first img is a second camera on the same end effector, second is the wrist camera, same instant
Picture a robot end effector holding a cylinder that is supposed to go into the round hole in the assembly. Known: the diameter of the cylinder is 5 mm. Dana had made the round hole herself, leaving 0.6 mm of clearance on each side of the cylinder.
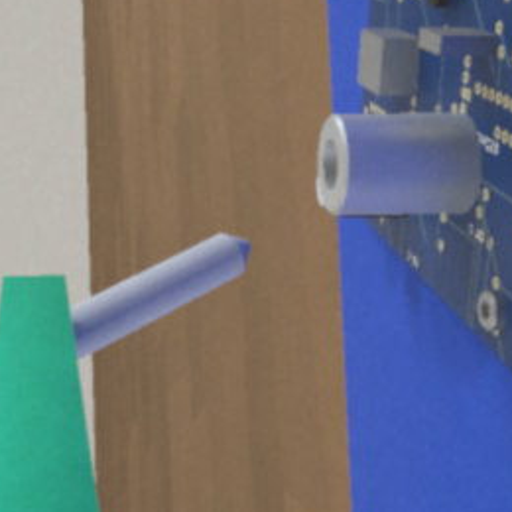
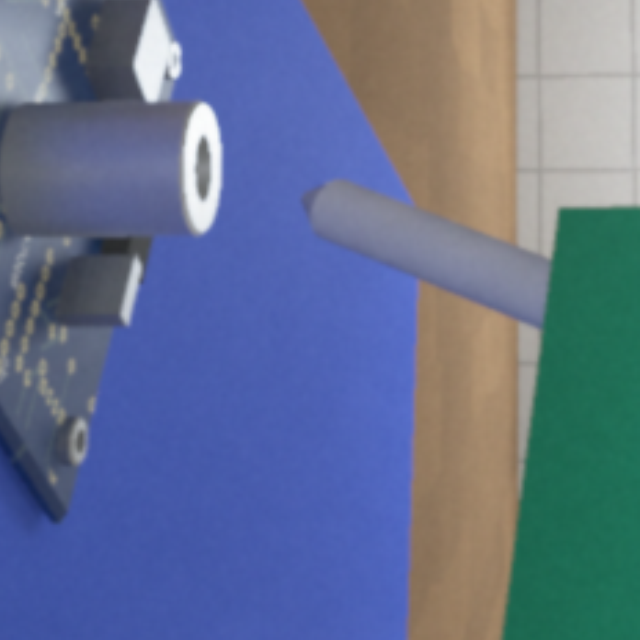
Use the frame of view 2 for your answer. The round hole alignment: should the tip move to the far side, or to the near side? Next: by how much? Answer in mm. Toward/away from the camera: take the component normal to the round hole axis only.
Far side, 10.5 mm
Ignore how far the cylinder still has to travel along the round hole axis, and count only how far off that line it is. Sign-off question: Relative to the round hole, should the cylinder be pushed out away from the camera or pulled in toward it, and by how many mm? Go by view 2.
Out away from the camera, 10.5 mm
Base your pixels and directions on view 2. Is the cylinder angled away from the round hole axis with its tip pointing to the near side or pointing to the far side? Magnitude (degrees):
Far side, 30°
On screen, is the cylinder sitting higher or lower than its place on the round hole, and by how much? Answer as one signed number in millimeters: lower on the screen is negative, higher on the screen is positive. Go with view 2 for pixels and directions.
-2.6 mm
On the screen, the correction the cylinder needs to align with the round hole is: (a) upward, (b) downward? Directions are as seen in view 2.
(a) upward
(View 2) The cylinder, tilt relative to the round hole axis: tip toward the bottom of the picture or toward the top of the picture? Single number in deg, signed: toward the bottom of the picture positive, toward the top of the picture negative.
-17
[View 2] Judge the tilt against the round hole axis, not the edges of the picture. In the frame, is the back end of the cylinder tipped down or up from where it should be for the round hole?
down
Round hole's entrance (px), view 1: [330, 164]
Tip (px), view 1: [248, 244]
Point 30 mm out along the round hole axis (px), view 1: [73, 167]
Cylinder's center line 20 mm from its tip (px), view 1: [104, 318]
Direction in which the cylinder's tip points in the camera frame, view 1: [0.82, -0.35, 0.46]
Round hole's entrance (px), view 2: [203, 167]
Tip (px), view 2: [305, 197]
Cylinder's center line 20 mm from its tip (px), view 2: [504, 277]
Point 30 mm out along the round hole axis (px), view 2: [549, 164]
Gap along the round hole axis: 10.9 mm
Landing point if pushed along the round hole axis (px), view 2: [167, 199]
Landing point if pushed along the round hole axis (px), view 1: [346, 243]
